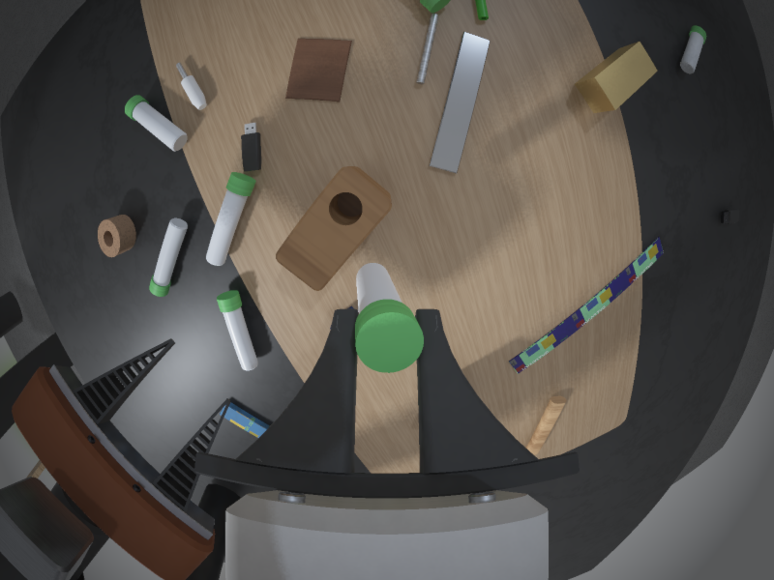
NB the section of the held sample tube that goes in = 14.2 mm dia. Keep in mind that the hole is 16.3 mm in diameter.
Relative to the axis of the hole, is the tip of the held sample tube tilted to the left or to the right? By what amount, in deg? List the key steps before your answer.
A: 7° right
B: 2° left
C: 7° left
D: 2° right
Tip at (372, 278)
50 mm back along its center line: (385, 325)
If it were straight, that would be at (365, 340)
The difference has a component of 20.4 px to the right
At about 3.54 px/mm, that's 20.4 / 3.54 = 5.8 mm
Its tail end leans asin(5.8 / 50) = 7° that way, so its tip points to the left
=> C
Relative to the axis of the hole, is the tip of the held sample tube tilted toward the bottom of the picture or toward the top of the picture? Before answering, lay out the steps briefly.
Tip at (372, 278)
50 mm back along its center line: (385, 325)
If it were straight, that would be at (365, 340)
The difference has a component of 13.6 px toward the top of the picture
At about 3.03 px/mm, that's 13.6 / 3.03 = 4.5 mm
Its tail end leans asin(4.5 / 50) = 5° that way, so its tip points toward the bottom of the picture
=> Down
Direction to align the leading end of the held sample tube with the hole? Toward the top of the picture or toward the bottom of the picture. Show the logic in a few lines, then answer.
Tip at (372, 278), hole at (345, 208)
Gap along the axis ≈ 21.9 mm
Pushed straight in, it lands at (374, 262)
Its miss has a component of 54.2 px toward the bottom of the picture
Scale that way ≈ 1.99 px/mm
Offset = 54.2 / 1.99 = 27.2 mm
=> Up
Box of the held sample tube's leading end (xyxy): [357, 263, 387, 292]
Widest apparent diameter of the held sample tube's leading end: 29 px
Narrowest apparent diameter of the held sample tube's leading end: 28 px
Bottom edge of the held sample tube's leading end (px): (372, 292)
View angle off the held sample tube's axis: 16°
